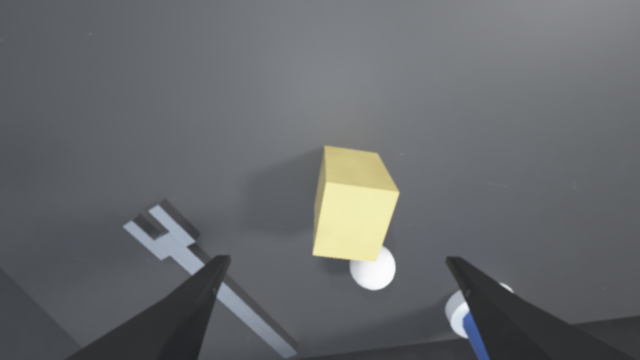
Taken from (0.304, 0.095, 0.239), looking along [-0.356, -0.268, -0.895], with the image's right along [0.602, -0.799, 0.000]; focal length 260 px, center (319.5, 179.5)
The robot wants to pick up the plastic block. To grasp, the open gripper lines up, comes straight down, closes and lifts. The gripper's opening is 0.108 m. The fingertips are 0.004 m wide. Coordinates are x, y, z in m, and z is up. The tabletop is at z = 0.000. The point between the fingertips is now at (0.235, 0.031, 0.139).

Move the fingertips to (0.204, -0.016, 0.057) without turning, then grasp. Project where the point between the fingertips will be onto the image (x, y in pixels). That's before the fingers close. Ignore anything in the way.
(351, 236)

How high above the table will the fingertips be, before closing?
0.057 m

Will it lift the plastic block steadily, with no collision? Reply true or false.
true
